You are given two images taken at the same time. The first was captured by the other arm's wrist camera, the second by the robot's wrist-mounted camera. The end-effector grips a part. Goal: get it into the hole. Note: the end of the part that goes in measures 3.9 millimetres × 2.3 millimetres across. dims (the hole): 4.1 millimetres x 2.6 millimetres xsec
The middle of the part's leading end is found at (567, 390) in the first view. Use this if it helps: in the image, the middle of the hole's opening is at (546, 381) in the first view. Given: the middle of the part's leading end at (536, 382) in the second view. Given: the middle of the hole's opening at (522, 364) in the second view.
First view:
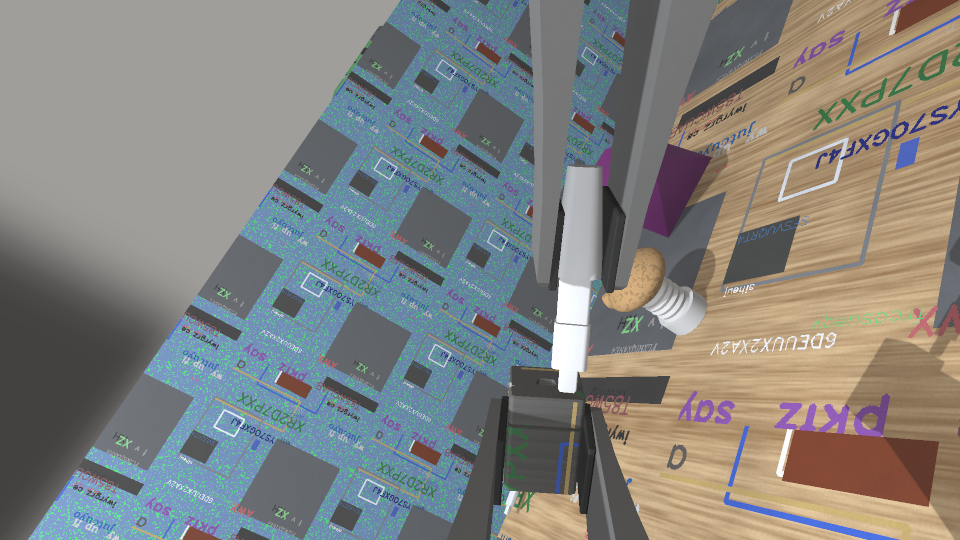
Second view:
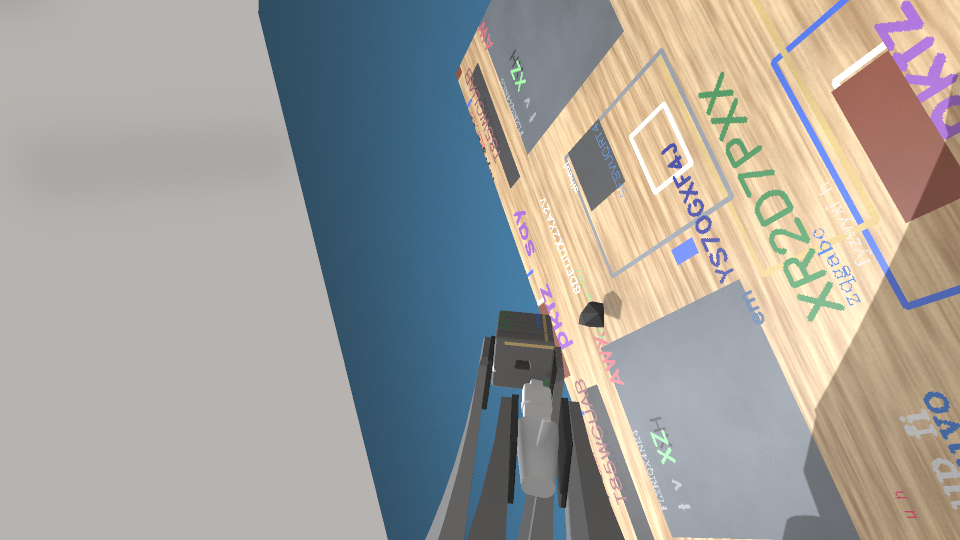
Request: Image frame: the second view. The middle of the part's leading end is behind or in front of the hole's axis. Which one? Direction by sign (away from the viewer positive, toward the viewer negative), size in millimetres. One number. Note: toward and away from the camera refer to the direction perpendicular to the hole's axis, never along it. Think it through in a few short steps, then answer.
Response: The second view: tip at (536, 382), hole at (522, 364)
The first view: tip at (567, 390), hole at (546, 381)
Let g be the gap along the axis, d the offset away from the second view's camera, and s the offset to the right in the second view
s ≈ 3.5 mm
In the second view it looks 4.7 mm out along the axis: 0.39 g + 0.92 d - 0.03 s = 4.7
In the first view it looks -1.3 mm out along the axis: 0.88 g - 0.46 d + 0.11 s = -1.3
Solving: g = 0.7 mm, d = 4.9 mm
=> 4.9
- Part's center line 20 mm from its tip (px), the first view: (574, 301)
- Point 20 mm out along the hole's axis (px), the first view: (553, 296)
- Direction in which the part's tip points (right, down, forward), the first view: [-0.03, 0.95, 0.30]
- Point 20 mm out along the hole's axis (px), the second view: (522, 399)
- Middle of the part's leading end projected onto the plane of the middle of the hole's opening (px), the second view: (536, 381)
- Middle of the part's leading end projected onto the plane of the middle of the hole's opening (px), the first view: (566, 393)
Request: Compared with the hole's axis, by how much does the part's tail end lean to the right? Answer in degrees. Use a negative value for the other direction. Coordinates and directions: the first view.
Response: -1
